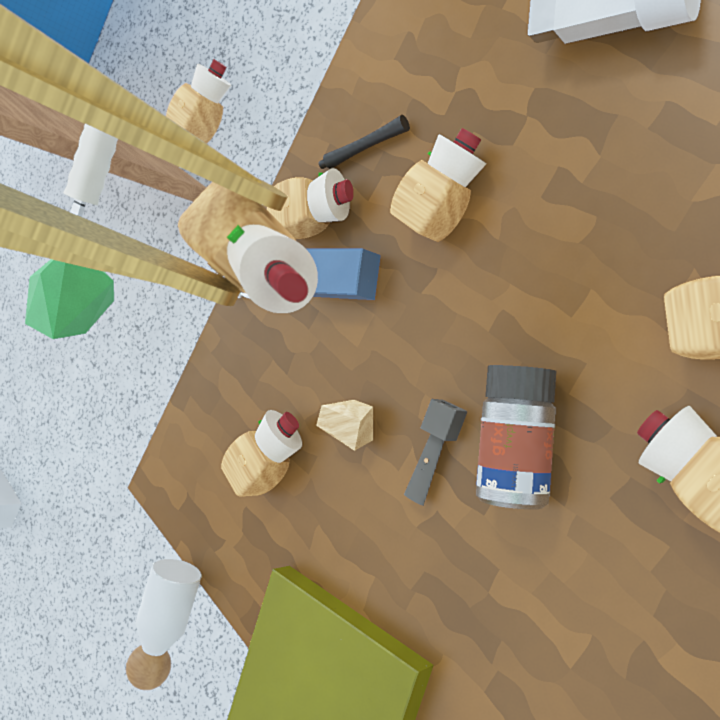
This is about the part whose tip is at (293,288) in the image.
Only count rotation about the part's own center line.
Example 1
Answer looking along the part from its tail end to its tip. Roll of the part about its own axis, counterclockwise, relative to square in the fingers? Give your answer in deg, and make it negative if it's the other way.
+19.8
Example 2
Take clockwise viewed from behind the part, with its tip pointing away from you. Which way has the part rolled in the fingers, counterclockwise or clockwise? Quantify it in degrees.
Counterclockwise, 19.8 deg
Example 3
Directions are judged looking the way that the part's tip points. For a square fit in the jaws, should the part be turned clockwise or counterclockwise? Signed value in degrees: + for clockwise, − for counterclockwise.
+19.8
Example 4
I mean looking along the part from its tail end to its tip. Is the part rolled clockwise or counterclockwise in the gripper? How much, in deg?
Counterclockwise, 19.8 deg
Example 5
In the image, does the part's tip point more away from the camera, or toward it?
Toward
